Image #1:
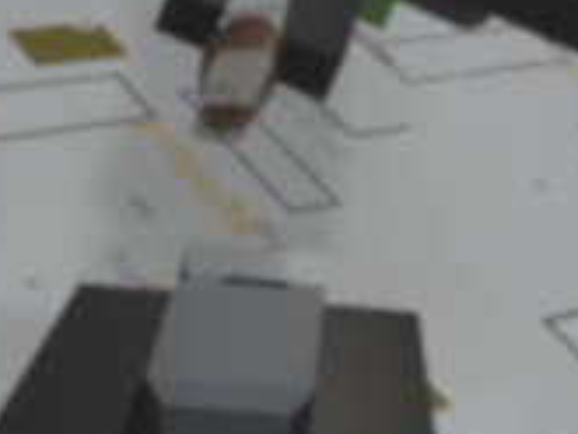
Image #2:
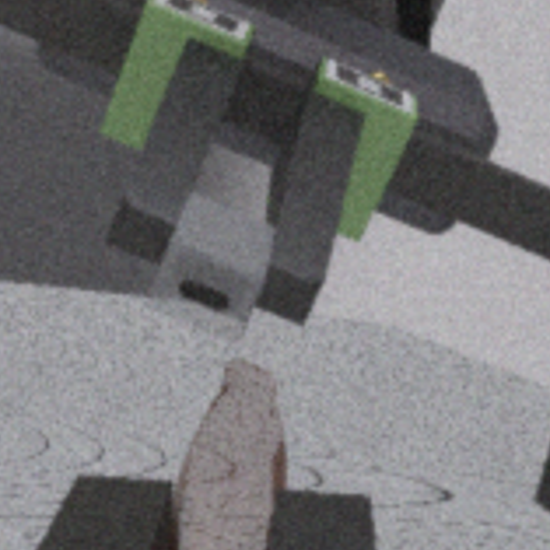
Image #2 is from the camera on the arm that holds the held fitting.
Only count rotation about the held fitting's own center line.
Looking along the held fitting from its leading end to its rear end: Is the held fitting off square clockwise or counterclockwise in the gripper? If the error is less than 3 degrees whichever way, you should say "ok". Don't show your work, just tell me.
Counterclockwise

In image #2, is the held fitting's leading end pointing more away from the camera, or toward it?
Away

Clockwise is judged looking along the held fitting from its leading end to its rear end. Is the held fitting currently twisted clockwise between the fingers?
No

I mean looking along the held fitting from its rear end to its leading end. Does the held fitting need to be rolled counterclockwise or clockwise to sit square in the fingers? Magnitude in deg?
21.1 degrees counterclockwise
